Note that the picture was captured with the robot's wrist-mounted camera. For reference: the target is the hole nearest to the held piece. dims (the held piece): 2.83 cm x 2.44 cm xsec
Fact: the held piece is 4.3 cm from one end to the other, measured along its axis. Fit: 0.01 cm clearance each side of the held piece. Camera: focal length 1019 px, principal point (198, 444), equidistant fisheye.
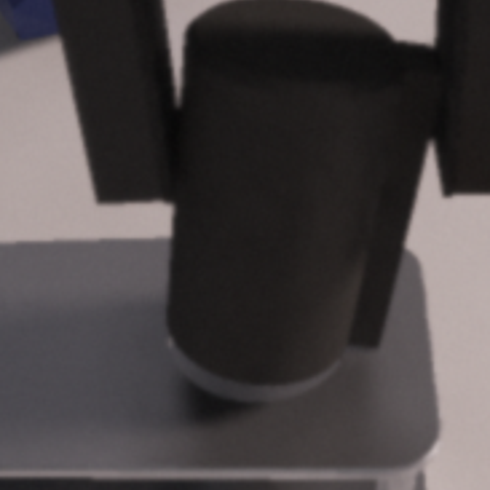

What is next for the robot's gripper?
Swing the held piece's tail end 8° left and 4° closer to the camera, pivoting on its lower end. Move the held piece 0.0034 m farther from the camera. Then slide it straight in.
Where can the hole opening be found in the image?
(258, 334)
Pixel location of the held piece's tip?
(257, 327)
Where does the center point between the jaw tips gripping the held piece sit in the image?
(307, 164)
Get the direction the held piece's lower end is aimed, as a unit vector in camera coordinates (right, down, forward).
[-0.07, 0.66, 0.75]
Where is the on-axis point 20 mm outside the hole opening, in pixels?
(254, 223)
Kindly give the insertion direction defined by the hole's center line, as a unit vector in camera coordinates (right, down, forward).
[0.07, 0.61, 0.79]
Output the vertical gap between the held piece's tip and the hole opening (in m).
0.0049 m
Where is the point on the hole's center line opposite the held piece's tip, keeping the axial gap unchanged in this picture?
(257, 309)
